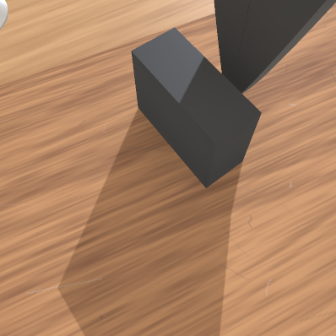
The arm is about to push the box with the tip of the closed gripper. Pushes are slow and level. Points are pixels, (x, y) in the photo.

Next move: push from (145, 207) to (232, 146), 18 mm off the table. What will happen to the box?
It slides, and turns counterclockwise by about 35° (seen from above).
